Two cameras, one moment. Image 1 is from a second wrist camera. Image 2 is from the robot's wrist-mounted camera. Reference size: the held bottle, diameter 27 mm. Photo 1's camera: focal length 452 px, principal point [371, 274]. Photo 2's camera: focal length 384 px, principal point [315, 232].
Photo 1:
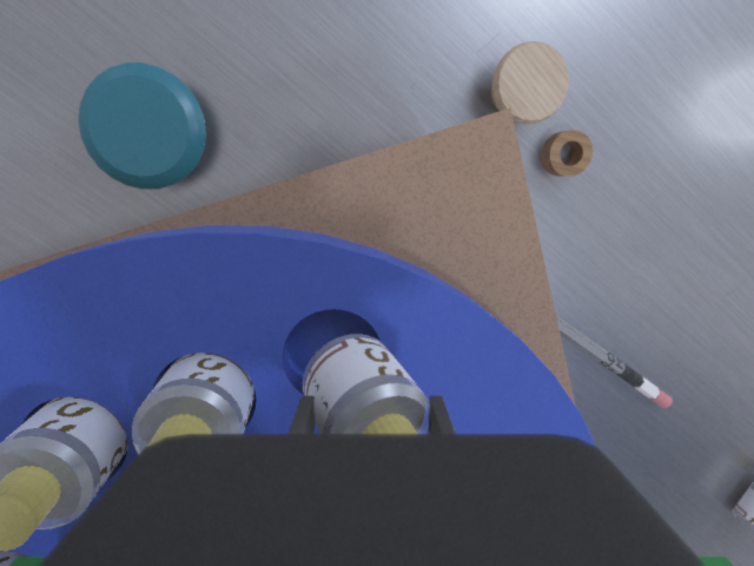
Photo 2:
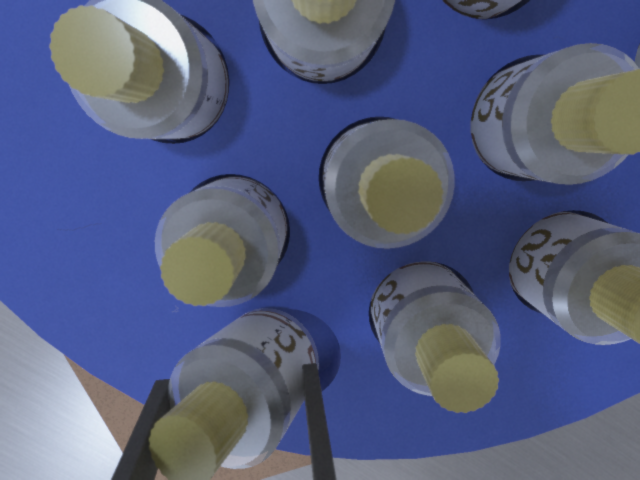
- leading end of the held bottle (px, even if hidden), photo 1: [346, 372]
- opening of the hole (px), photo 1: [333, 357]
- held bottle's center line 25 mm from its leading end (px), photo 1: [379, 426]
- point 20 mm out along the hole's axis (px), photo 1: [334, 388]
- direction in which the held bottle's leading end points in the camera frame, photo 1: [-0.37, -0.34, 0.87]
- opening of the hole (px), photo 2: [289, 356]
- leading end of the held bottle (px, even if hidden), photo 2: [273, 353]
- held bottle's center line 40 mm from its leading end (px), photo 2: [185, 448]
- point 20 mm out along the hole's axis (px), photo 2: [282, 404]
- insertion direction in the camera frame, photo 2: [0.01, -0.24, 0.97]
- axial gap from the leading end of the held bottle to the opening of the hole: 4 mm
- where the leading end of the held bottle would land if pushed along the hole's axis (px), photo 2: [275, 346]
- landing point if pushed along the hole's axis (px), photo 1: [345, 367]
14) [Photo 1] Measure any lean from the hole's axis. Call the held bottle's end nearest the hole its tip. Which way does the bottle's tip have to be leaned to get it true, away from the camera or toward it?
Away
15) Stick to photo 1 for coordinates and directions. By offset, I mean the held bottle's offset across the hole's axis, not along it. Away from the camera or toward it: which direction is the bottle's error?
Away from the camera.
